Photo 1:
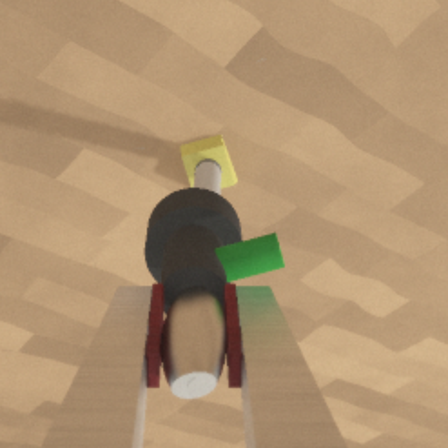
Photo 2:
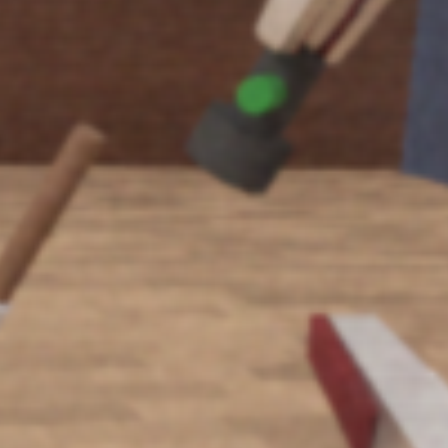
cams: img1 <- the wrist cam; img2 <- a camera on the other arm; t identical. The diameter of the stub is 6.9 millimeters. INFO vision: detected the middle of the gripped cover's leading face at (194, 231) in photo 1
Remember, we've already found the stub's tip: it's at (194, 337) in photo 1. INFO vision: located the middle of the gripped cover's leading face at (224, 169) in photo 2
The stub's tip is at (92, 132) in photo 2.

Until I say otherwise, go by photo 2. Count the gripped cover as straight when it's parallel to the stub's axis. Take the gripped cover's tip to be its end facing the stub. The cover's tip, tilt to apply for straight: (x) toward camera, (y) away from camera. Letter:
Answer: x
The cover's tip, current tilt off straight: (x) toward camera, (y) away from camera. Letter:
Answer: y
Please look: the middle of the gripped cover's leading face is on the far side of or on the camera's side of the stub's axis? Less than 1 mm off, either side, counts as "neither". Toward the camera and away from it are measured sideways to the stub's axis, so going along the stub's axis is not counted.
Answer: camera's side
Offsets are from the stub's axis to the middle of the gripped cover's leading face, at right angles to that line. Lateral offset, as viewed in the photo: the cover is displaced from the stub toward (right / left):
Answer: Right
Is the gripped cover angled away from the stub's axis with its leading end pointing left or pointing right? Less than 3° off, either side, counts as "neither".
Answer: neither
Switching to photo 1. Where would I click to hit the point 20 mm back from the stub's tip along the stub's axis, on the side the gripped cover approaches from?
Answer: (190, 393)
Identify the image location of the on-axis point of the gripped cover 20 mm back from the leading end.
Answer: (194, 280)
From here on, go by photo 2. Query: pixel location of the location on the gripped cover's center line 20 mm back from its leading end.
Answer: (284, 76)
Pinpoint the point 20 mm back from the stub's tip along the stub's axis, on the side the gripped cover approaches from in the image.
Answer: (143, 46)
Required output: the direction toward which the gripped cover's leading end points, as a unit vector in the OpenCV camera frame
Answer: [-0.45, 0.80, 0.41]
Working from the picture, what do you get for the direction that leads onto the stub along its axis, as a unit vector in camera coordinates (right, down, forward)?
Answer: [-0.48, 0.80, 0.38]
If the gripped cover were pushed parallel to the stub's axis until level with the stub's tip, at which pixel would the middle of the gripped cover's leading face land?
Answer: (193, 217)
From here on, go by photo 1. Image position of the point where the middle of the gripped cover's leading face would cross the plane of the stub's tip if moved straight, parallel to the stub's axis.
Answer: (196, 208)
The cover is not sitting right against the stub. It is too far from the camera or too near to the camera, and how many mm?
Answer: Too near to the camera, by 29.4 mm.
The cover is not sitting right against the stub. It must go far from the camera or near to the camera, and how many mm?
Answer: Far from the camera, by 29.4 mm.
